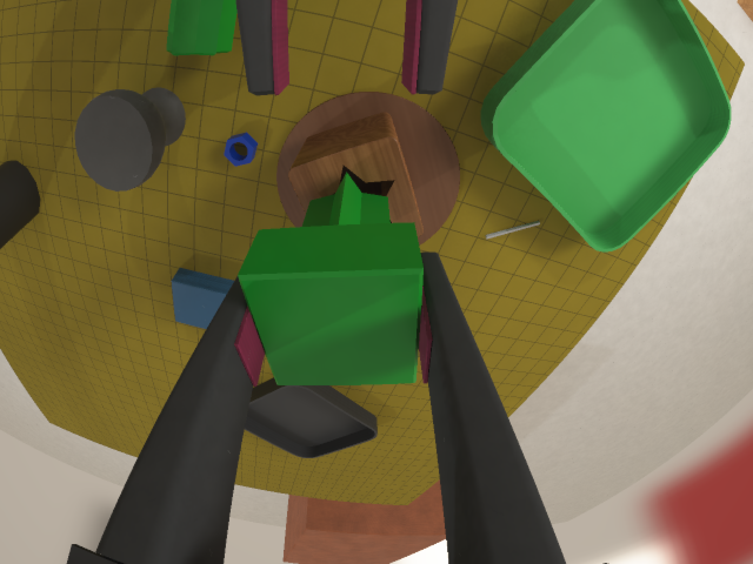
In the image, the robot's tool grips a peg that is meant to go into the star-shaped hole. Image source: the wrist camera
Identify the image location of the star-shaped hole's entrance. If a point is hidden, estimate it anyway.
(358, 203)
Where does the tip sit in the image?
(349, 208)
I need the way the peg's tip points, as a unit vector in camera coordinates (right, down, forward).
[-0.02, -0.61, 0.79]
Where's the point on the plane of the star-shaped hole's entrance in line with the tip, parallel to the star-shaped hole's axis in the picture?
(349, 206)
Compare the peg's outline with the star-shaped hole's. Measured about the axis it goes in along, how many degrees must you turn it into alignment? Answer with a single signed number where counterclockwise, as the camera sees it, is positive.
+15.6 degrees
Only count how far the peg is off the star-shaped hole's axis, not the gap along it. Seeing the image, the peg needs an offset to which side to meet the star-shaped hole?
The right
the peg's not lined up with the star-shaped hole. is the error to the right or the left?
to the left
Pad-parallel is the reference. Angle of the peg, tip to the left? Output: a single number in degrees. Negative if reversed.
-0.4
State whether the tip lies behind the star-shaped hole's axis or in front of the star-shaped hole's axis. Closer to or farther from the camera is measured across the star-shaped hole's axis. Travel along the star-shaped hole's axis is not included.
Behind
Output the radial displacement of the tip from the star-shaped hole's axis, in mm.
3.9
